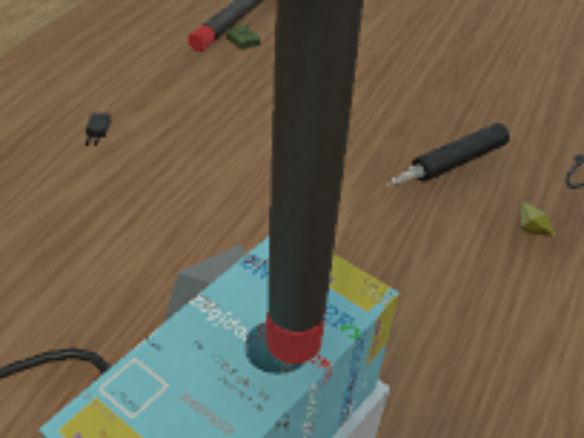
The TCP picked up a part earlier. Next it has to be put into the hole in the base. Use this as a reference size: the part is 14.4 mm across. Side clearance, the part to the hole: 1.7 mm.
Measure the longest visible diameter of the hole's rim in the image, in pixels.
67 px
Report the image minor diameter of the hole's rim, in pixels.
54 px
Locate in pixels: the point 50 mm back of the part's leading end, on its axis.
[305, 199]
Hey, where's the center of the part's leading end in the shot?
[293, 343]
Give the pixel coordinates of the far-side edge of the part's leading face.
[294, 324]
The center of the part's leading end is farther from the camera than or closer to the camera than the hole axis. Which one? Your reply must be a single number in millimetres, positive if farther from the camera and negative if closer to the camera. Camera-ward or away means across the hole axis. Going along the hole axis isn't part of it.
-1.2
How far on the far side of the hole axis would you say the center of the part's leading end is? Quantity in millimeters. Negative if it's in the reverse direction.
-1.2
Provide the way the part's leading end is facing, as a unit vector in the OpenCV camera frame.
[-0.04, 0.65, 0.76]
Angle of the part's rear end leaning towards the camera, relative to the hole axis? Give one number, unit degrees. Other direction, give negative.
0.0
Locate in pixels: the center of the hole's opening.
[277, 346]
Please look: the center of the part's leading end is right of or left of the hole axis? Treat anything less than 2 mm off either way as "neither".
right
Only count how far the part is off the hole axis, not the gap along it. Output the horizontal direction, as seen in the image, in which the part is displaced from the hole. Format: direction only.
right
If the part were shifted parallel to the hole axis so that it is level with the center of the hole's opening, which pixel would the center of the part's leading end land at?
[293, 350]
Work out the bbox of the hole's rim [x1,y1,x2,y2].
[244, 319, 311, 374]
